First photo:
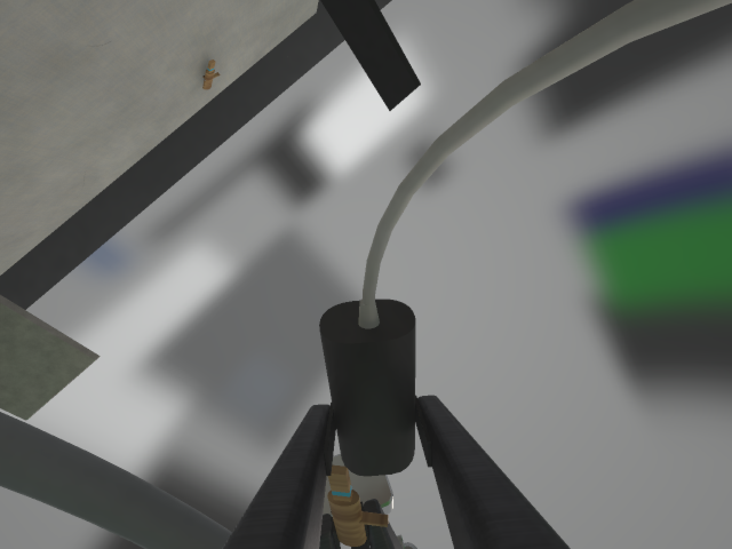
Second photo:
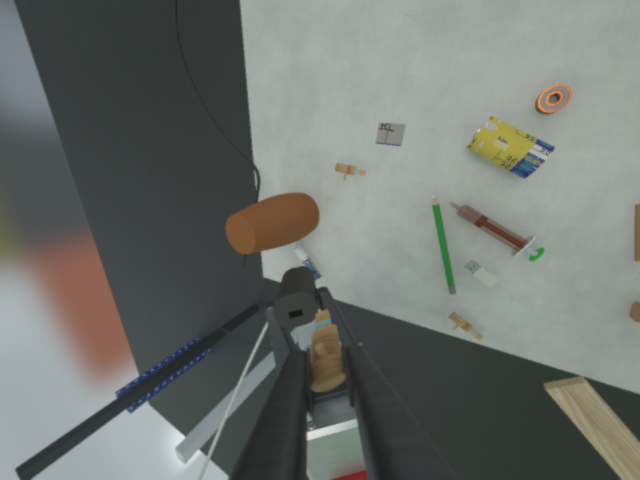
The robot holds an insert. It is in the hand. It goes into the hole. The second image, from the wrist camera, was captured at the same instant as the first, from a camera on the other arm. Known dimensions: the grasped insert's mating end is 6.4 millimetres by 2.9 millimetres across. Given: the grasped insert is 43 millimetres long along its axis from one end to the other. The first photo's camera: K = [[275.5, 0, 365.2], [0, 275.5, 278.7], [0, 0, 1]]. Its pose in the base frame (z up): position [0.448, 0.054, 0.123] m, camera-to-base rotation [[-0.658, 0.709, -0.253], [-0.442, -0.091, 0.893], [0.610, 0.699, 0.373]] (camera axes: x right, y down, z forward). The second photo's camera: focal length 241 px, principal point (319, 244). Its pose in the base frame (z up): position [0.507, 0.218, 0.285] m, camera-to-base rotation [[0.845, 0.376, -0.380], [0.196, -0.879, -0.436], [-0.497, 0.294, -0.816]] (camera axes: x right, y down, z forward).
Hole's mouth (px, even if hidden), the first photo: (379, 450)
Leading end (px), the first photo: (337, 469)
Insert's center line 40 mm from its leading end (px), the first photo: (351, 532)
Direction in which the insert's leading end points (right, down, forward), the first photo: [-0.09, -0.91, -0.41]
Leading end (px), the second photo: (322, 313)
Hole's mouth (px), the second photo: (295, 314)
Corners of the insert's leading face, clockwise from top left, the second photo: (315, 314), (327, 308), (329, 313), (317, 319)
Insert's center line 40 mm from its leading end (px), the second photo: (327, 374)
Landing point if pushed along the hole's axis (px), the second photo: (321, 304)
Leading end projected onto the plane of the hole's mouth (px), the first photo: (333, 450)
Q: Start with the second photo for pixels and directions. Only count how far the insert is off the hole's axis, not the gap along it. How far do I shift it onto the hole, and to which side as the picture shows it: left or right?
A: 14 mm to the left
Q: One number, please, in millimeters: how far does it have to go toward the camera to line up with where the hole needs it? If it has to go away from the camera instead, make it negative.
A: -5 mm
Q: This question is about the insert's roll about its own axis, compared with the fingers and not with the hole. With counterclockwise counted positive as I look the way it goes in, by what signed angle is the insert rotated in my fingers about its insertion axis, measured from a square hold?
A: 21°
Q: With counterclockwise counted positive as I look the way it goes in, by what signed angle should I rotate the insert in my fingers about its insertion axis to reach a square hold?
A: -21°
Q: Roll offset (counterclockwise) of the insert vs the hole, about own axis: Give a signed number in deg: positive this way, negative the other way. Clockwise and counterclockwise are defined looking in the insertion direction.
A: 11
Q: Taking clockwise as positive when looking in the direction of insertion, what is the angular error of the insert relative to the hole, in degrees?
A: -11°
